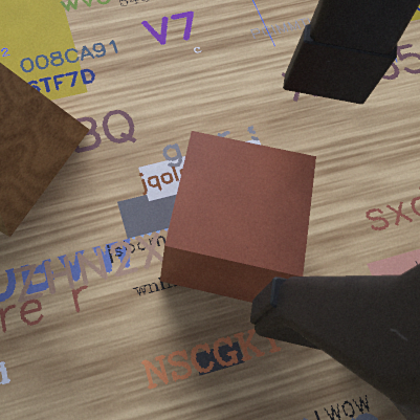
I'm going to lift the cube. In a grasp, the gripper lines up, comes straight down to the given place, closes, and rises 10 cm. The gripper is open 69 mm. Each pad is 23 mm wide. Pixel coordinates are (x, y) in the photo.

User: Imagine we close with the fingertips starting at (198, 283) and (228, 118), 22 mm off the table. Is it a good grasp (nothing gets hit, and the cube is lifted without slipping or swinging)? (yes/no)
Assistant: yes
